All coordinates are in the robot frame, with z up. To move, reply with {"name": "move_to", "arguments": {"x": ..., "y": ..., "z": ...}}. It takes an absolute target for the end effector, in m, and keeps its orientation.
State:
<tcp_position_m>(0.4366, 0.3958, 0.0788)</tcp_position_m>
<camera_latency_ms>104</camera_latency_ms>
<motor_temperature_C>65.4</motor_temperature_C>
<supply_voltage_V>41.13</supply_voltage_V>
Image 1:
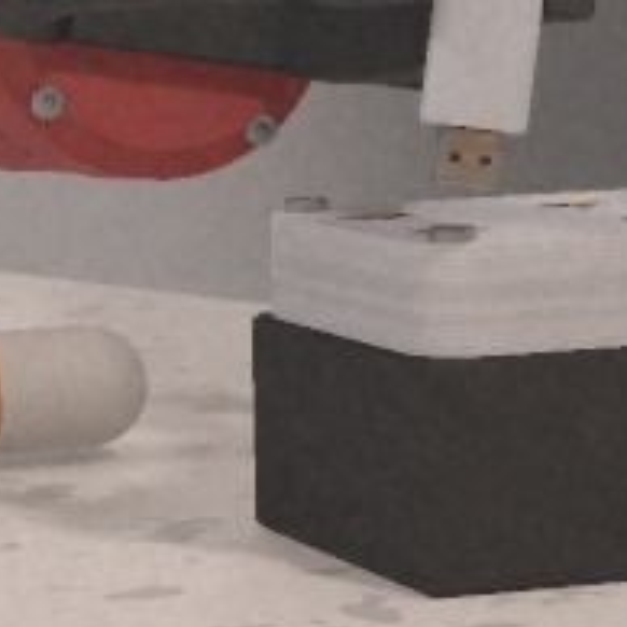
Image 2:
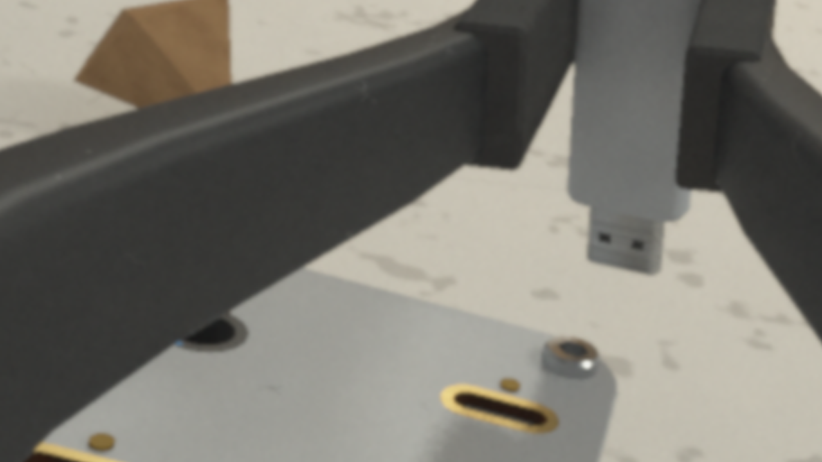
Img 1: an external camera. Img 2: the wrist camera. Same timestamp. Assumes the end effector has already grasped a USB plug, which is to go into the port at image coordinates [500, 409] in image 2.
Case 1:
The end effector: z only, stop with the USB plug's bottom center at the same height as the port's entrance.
{"name": "move_to", "arguments": {"x": 0.4366, "y": 0.3958, "z": 0.0714}}
